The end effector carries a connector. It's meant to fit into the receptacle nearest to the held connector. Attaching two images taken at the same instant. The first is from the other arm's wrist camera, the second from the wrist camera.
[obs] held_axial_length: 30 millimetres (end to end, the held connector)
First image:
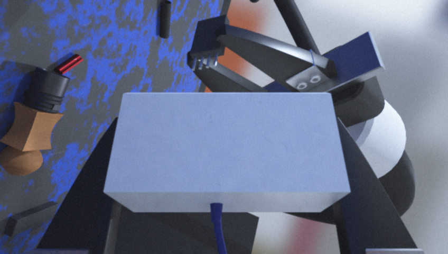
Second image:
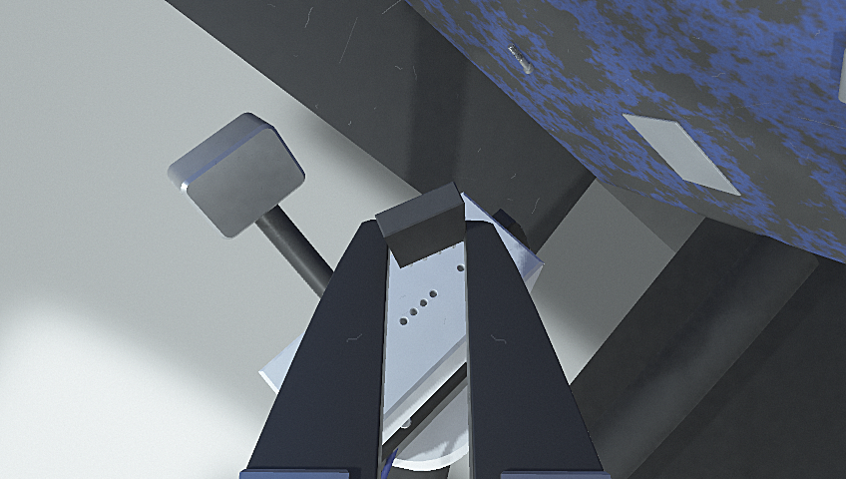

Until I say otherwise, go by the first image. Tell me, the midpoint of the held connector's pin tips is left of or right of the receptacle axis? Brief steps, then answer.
Tip at (203, 67), receptacle at (217, 113)
Gap along the axis ≈ 22.2 mm
Pushed straight in, it lands at (201, 112)
Its miss has a component of 16.3 px left
Scale that way ≈ 2.5 px/mm
Offset = 16.3 / 2.5 = 6.5 mm
So: Left
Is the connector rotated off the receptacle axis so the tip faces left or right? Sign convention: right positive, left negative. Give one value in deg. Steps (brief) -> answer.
Tip at (203, 67)
30 mm back along its center line: (213, 21)
If it were straight, that would be at (206, 18)
The difference has a component of 7.7 px right
At about 2.07 px/mm, that's 7.7 / 2.07 = 3.7 mm
Its tail end leans asin(3.7 / 30) = 7° that way, so its tip points left
So: -7
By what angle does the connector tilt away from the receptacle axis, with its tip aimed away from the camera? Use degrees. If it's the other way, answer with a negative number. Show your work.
Tip at (203, 67)
30 mm back along its center line: (213, 21)
If it were straight, that would be at (206, 18)
The difference has a component of 2.0 px away from the camera
At about 1.64 px/mm, that's 2.0 / 1.64 = 1.2 mm
Its tail end leans asin(1.2 / 30) = 2° that way, so its tip points toward the camera
So: -2
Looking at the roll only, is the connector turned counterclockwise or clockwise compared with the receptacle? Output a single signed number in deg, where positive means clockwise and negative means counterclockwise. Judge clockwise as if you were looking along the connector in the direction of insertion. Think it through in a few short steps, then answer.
Across its tip, its midline runs from (191, 69) to (216, 65)
Matched to the receptacle, that would run from (190, 66) to (217, 69)
So it's rolled about 21° clockwise
So: +21
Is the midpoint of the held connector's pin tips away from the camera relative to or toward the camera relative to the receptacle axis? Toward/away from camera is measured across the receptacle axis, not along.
Toward
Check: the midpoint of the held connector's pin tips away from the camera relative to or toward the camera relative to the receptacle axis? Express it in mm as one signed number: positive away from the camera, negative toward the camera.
-1.0
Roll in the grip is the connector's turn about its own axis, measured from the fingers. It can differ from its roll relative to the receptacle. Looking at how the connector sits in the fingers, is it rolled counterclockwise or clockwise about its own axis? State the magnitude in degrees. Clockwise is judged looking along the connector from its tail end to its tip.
Counterclockwise, 24°
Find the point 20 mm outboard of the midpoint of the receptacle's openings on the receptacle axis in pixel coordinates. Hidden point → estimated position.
(218, 74)
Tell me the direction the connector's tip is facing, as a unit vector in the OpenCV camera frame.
[-0.12, 0.86, -0.50]
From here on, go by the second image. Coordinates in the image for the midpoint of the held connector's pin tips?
(431, 254)
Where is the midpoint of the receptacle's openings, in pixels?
(418, 307)
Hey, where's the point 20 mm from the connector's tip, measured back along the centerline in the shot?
(424, 226)
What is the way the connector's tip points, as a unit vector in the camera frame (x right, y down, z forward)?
[0.08, 0.29, 0.95]
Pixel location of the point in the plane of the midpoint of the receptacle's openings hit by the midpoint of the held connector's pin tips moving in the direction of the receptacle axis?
(433, 286)
